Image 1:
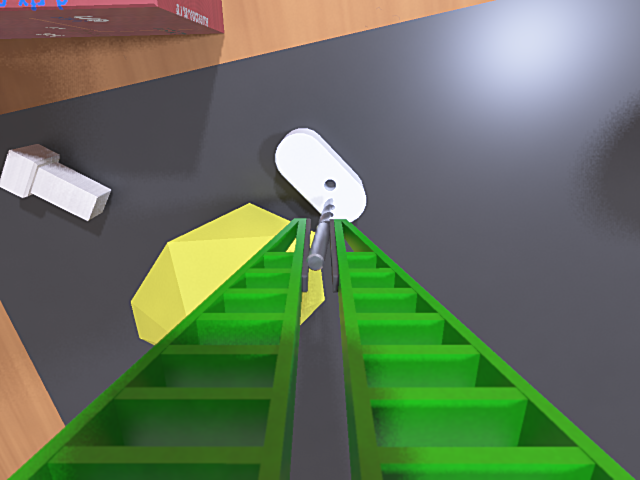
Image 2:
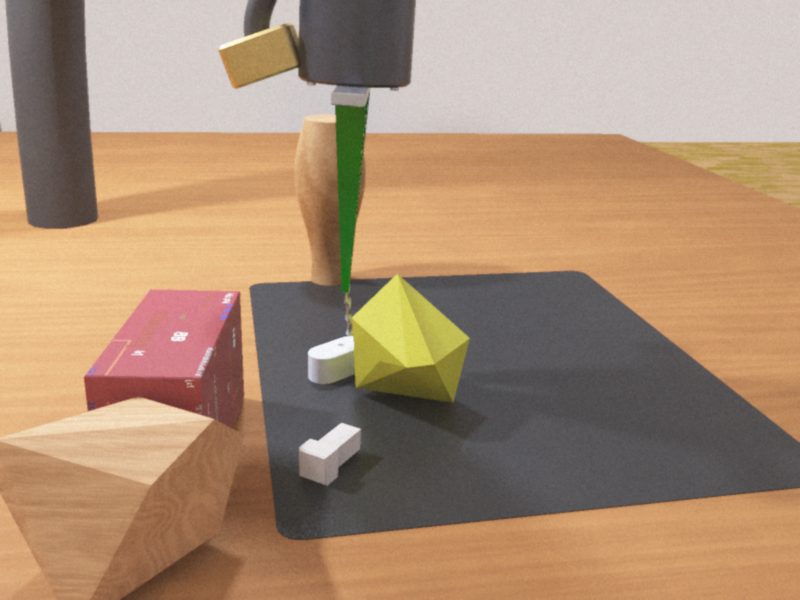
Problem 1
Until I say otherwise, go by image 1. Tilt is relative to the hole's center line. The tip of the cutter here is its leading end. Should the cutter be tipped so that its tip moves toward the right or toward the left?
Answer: Its tip should move toward the left.
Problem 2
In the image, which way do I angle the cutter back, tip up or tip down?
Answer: Tip up
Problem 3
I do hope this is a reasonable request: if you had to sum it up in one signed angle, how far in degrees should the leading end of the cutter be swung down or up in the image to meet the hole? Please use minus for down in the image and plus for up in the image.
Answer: +3°
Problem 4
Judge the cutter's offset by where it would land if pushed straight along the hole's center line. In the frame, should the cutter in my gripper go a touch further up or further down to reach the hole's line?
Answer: up
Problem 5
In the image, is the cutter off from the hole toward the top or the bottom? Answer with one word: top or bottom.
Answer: bottom
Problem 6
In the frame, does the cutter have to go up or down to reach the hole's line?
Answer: It has to go up in the frame.
